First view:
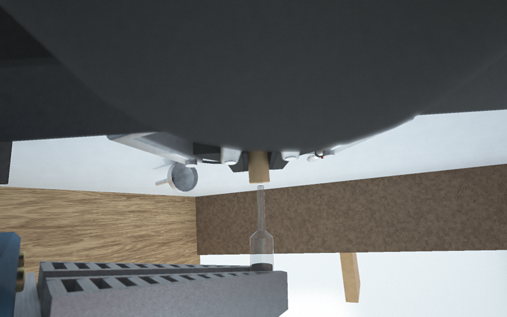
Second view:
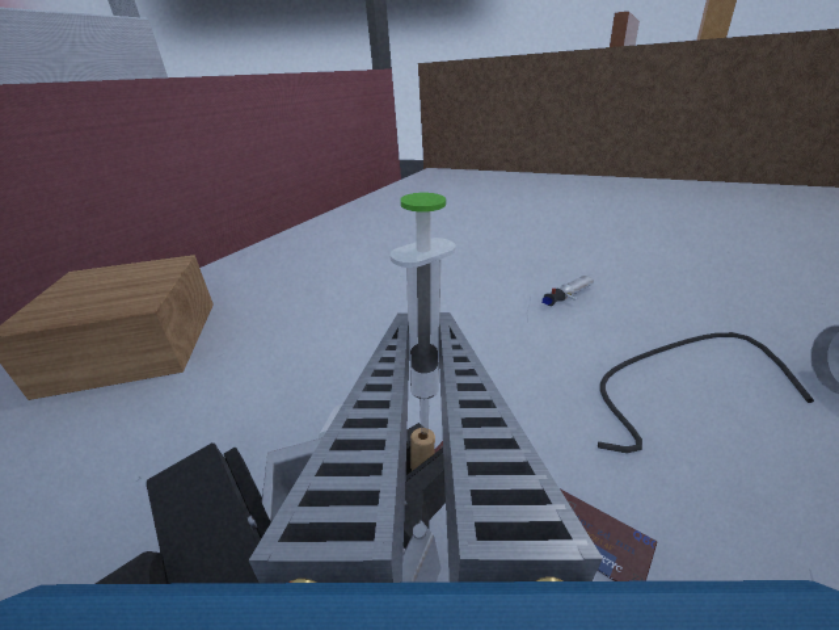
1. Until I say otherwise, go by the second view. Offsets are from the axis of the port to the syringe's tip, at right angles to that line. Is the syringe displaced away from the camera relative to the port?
Yes

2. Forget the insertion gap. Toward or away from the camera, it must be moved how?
Toward the camera

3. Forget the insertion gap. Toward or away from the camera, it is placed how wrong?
Too far away from the camera

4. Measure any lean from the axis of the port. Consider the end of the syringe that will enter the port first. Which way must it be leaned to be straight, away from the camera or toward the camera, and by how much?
Toward the camera, 5.1°
